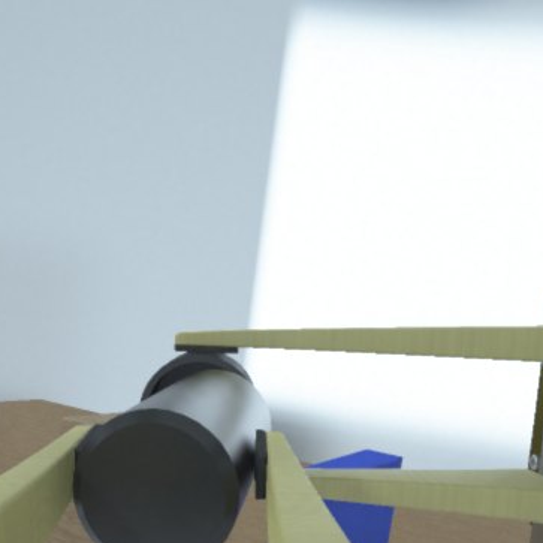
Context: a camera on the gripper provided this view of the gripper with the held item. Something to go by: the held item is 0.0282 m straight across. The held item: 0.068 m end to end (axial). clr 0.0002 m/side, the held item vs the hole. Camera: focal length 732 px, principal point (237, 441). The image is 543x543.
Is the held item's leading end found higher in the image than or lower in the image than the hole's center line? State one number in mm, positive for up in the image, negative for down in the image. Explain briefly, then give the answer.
Tip at (216, 424), hole at (198, 414)
Gap along the axis ≈ 12.7 mm
Pushed straight in, it lands at (218, 417)
Its miss has a component of 2.2 px down in the image
Scale that way ≈ 3.67 px/mm
Offset = 2.2 / 3.67 = 0.6 mm
=> -0.6

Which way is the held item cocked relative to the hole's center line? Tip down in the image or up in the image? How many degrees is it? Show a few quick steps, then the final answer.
Tip at (216, 424)
50 mm back along its center line: (175, 470)
If it were straight, that would be at (206, 465)
The difference has a component of 4.9 px down in the image
At about 5.26 px/mm, that's 4.9 / 5.26 = 0.9 mm
Its back end leans asin(0.9 / 50) = 1° that way, so its tip points up in the image
=> 1° up

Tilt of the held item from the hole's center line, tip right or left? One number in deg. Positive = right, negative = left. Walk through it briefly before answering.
Tip at (216, 424)
50 mm back along its center line: (175, 470)
If it were straight, that would be at (206, 465)
The difference has a component of 31.2 px left
At about 5.37 px/mm, that's 31.2 / 5.37 = 5.8 mm
Its back end leans asin(5.8 / 50) = 7° that way, so its tip points right
=> 7

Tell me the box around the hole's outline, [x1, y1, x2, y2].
[146, 362, 251, 466]

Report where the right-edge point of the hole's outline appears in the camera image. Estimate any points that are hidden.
(251, 415)

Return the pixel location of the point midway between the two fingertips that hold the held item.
(179, 446)

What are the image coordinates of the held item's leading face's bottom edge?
(216, 470)

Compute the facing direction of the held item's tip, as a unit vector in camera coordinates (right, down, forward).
[0.12, -0.19, 0.97]

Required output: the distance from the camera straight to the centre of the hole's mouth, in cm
19.8 cm
